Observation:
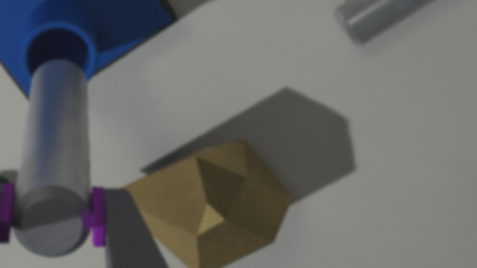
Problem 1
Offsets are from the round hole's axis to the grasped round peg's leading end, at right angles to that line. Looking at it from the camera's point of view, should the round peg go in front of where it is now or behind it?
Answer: front
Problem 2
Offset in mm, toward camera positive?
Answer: -1.2 mm
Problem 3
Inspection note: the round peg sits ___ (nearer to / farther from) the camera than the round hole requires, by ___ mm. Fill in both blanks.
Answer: Farther from, 1.2 mm
